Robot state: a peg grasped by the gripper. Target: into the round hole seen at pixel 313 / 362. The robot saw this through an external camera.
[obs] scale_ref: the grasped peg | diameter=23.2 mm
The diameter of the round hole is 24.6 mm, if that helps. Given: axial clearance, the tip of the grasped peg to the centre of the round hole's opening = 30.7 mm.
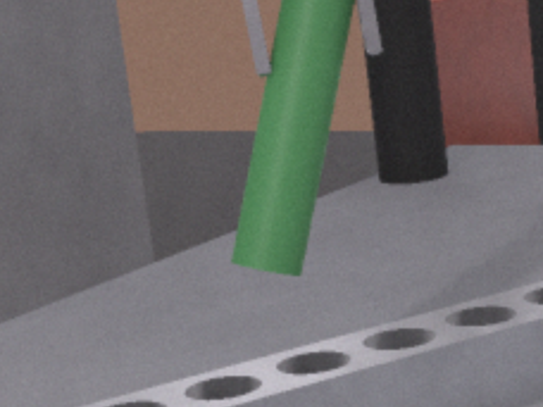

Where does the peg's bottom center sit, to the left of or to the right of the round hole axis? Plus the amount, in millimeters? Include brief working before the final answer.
Bottom at [266, 268], round hole at [313, 362]
Gap along the axis ≈ 30.7 mm
Pushed straight in, it lands at [277, 358]
Its miss has a component of 35.0 px to the left
Scale that way ≈ 3.06 px/mm
Offset = 35.0 / 3.06 = 11.4 mm
=> 11.4 mm left
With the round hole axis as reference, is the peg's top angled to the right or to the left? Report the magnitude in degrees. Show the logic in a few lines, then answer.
Bottom at [266, 268]
50 mm back along its center line: [295, 116]
If it were straight, that would be at [246, 116]
The difference has a component of 48.8 px to the right
At about 3.13 px/mm, that's 48.8 / 3.13 = 15.6 mm
Its top leans asin(15.6 / 50) = 18° that way, so its bottom points to the left
=> 18 deg right
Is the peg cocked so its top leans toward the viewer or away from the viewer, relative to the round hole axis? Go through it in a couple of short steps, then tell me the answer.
If it were straight, the peg would be seen about 77° from end-on
It's seen about 86° from end-on
Its top leans 86 - 77 = 9° away from the viewer, so its bottom points toward the viewer
=> Away
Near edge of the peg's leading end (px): [268, 271]
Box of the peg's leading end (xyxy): [231, 261, 300, 276]
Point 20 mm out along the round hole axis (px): [306, 303]
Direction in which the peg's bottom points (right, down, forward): [-0.19, 0.98, 0.09]
